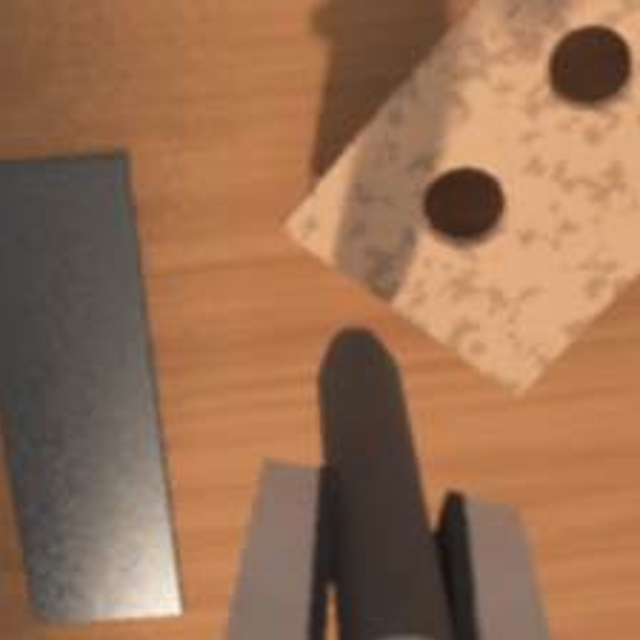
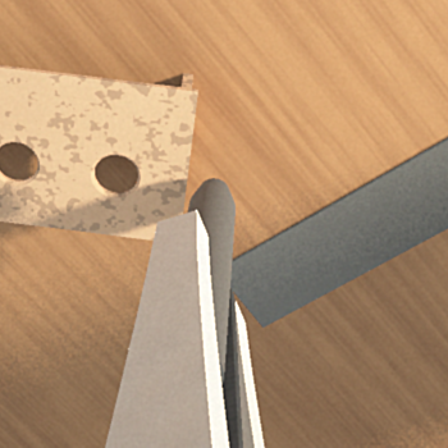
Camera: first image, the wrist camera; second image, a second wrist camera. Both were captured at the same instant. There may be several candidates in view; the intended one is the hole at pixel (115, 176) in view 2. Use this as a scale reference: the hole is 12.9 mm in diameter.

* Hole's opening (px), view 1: x=465, y=206
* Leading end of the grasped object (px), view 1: x=354, y=350
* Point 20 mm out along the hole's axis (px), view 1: x=482, y=274
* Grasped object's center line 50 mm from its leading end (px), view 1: x=389, y=602
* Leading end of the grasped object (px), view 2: x=214, y=191
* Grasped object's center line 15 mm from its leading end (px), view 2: x=210, y=224
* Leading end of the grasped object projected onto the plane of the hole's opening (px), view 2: x=214, y=184
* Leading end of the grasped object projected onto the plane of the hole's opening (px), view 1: x=354, y=338
